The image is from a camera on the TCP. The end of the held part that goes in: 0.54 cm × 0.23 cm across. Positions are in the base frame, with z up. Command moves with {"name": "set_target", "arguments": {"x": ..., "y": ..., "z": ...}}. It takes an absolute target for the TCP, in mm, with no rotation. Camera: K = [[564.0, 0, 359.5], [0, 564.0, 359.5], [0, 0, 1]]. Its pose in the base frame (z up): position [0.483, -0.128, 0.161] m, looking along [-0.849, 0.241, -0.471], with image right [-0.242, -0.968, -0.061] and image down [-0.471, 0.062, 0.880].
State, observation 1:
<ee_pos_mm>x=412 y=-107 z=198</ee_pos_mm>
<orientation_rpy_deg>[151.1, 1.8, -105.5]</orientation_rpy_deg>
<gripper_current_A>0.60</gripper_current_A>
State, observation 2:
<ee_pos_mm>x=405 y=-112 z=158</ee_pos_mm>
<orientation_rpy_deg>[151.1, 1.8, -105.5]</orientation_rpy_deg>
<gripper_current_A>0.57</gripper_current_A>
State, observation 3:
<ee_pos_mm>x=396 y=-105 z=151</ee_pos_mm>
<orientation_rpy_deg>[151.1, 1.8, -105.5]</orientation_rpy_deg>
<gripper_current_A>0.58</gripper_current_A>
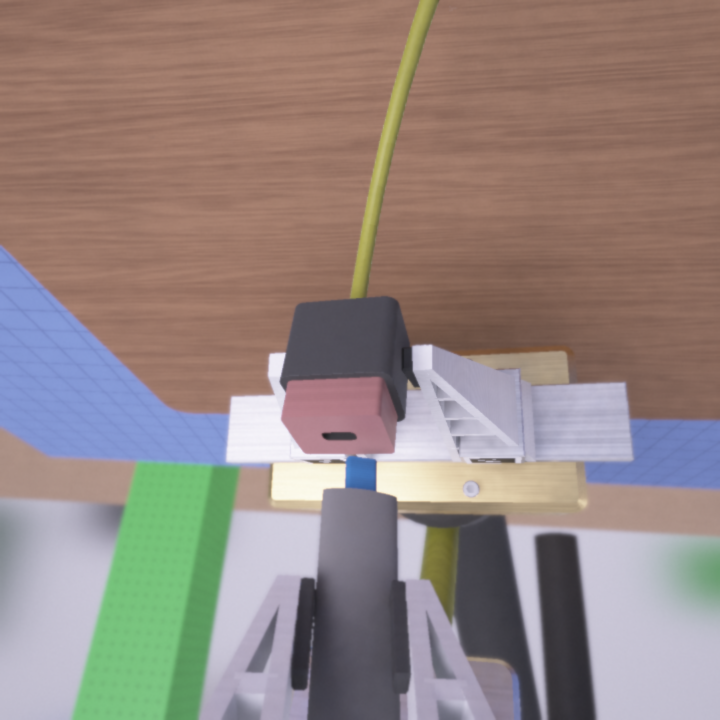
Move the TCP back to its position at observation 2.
{"name": "set_target", "arguments": {"x": 405, "y": -112, "z": 158}}

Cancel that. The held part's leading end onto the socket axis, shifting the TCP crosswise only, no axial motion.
{"name": "set_target", "arguments": {"x": 400, "y": -102, "z": 151}}
